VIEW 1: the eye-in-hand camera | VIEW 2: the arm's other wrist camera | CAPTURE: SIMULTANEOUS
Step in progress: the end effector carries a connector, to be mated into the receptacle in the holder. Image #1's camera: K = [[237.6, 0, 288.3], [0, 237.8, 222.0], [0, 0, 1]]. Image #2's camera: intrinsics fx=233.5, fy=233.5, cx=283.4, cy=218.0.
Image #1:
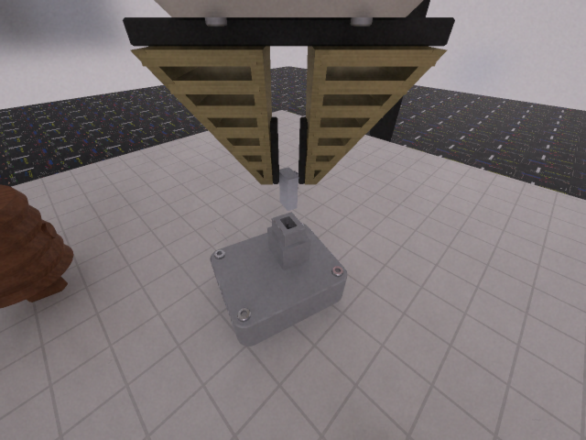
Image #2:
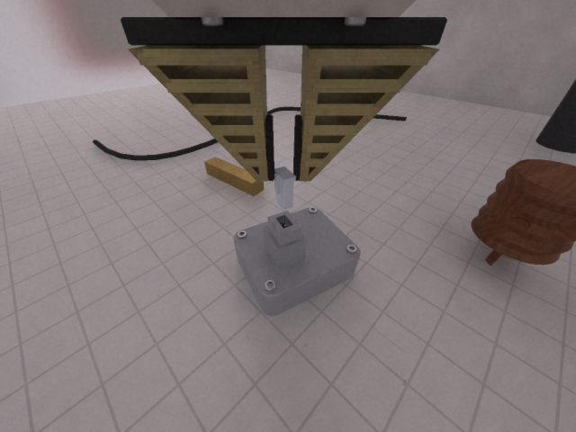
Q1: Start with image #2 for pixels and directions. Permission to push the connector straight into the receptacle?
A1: Yes. It's lined up and straight, so guide it straight in.
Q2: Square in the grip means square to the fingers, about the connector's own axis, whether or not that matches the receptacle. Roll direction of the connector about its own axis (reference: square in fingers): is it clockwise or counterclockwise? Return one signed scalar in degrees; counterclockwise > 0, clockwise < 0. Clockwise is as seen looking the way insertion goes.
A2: 28
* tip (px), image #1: (288, 205)
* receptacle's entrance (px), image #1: (288, 222)
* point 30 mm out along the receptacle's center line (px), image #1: (288, 165)
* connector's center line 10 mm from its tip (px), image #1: (288, 186)
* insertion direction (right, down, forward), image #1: [0.00, 0.76, 0.65]
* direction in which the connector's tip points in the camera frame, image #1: [0.00, 0.76, 0.65]
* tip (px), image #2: (284, 204)
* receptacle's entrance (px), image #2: (284, 221)
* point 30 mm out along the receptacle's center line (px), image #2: (284, 164)
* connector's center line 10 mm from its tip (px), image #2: (284, 185)
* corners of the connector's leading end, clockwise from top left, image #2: (275, 201), (284, 198), (293, 207), (283, 210)
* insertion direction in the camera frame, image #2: [0.00, 0.76, 0.65]
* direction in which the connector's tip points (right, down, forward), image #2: [0.00, 0.76, 0.65]
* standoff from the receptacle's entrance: 10 mm
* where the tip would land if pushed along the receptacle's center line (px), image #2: (284, 221)
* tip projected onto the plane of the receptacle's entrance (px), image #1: (288, 222)
